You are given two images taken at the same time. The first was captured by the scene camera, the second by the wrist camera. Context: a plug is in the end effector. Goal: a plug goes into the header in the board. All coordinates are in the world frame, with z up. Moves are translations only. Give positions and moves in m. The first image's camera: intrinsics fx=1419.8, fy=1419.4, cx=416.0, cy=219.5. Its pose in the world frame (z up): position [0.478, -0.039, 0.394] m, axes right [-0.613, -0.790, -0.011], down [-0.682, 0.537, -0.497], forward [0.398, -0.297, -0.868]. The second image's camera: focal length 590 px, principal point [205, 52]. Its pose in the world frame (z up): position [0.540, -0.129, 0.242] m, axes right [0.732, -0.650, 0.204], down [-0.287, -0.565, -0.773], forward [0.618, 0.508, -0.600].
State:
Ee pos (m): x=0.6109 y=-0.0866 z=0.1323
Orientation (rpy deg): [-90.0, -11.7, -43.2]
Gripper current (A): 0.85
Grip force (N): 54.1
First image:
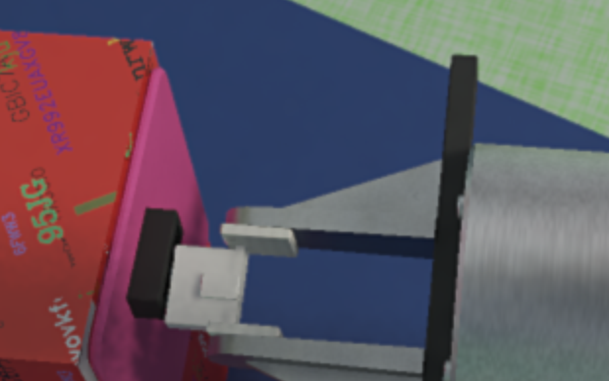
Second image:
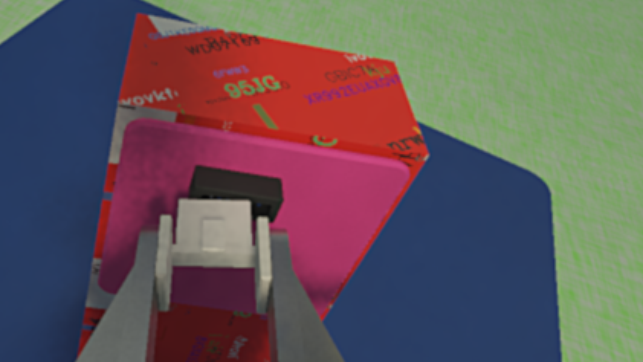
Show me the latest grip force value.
54.1 N

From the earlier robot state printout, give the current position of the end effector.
x=0.6109 y=-0.0866 z=0.1323

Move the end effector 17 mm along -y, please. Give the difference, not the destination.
x=0.0000 y=-0.0170 z=0.0000
